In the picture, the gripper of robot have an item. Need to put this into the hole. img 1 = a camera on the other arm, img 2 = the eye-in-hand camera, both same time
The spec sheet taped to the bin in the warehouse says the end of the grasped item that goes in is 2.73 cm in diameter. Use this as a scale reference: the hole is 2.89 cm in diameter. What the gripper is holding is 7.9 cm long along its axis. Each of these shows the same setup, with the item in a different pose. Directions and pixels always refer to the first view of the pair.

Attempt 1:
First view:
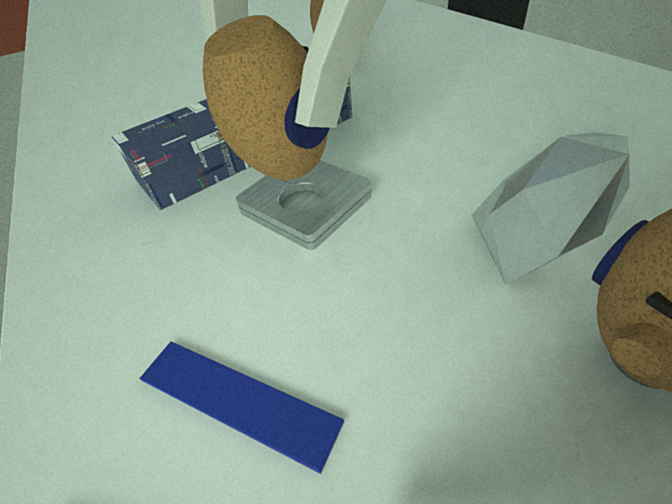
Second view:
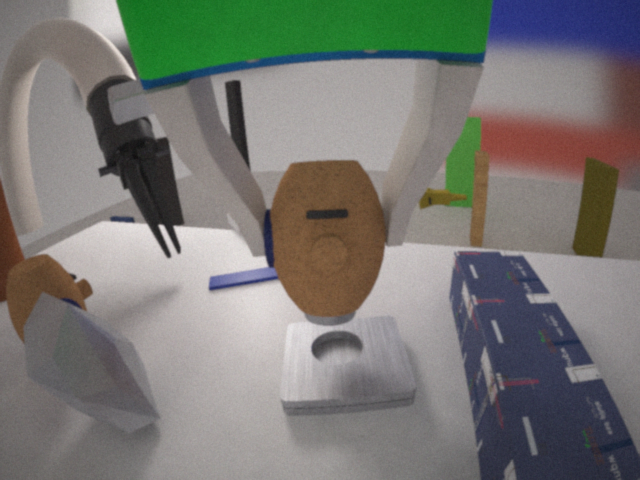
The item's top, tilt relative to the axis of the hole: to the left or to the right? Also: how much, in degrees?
Left, 10°
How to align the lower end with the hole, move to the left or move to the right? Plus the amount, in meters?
Left, 0.0017 m

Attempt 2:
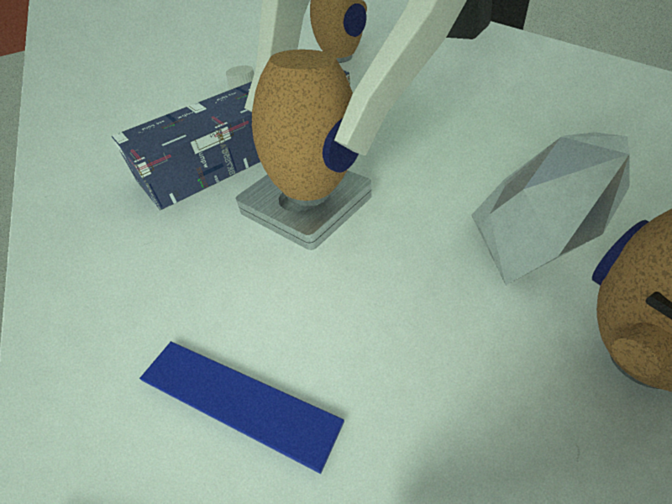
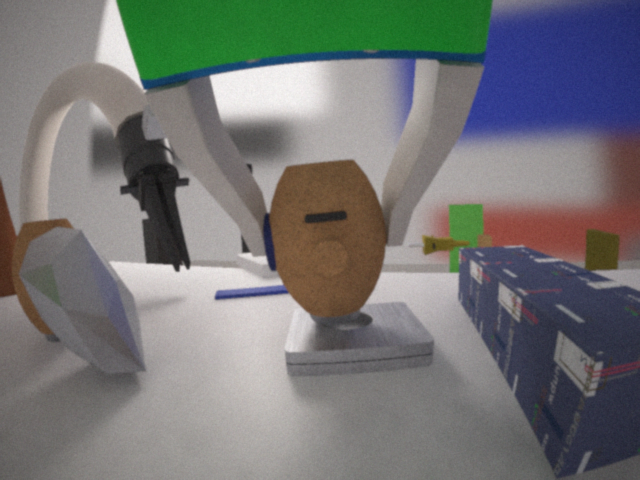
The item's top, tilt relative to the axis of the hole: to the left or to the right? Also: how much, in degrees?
Right, 7°
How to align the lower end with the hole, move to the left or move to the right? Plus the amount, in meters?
Left, 0.0046 m
